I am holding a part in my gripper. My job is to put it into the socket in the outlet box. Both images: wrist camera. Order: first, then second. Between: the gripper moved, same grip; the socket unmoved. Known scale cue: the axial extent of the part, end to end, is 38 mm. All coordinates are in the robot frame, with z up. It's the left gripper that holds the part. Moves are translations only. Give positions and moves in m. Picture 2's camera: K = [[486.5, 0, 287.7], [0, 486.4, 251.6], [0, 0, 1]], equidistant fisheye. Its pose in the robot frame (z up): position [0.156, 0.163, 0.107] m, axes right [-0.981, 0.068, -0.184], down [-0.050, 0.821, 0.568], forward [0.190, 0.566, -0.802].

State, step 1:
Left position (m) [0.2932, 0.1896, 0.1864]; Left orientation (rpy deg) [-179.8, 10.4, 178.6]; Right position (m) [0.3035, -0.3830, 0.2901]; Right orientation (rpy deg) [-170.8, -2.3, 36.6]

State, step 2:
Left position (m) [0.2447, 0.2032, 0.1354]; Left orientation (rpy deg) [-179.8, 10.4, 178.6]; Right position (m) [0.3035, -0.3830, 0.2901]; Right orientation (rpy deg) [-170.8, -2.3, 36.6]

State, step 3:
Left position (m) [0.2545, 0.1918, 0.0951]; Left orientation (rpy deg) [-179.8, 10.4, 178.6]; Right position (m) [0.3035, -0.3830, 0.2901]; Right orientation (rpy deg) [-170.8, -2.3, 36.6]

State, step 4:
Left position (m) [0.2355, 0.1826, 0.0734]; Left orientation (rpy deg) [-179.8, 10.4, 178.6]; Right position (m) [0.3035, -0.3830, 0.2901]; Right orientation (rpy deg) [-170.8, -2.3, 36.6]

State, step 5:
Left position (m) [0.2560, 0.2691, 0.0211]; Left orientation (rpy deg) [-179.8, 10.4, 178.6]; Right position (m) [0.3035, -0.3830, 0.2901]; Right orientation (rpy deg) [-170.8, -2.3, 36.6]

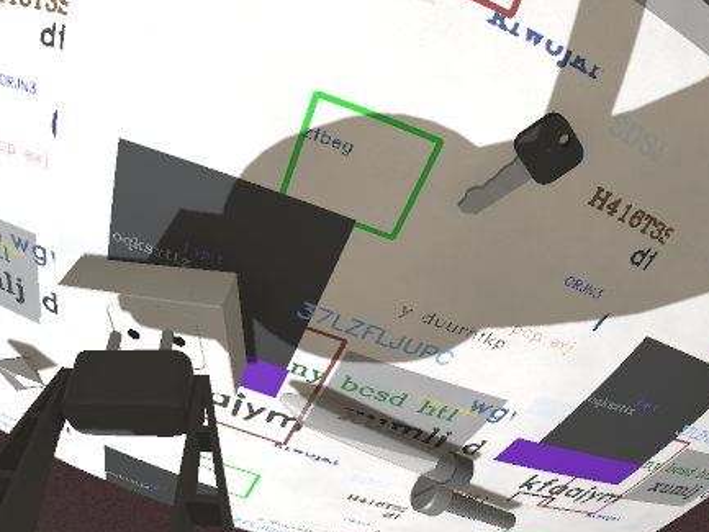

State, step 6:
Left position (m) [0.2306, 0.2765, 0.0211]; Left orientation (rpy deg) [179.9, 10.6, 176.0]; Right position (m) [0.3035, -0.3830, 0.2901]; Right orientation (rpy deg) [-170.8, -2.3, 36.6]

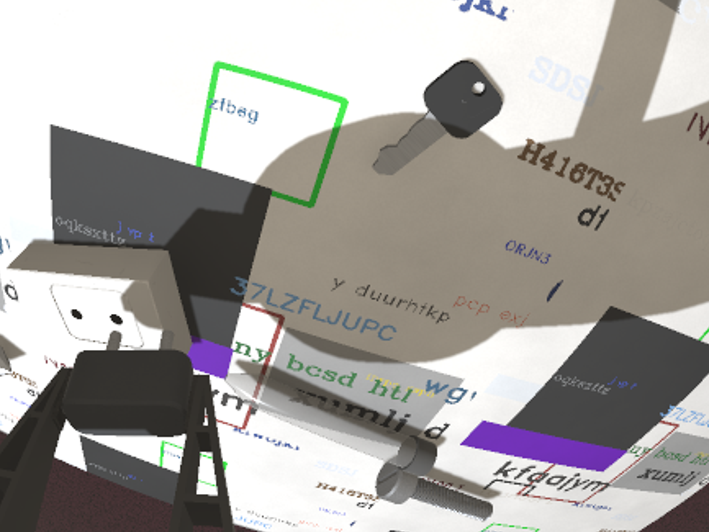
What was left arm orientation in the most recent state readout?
[179.9, 10.6, 176.0]
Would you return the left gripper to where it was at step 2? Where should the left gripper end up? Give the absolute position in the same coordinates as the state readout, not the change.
[0.2447, 0.2032, 0.1354]
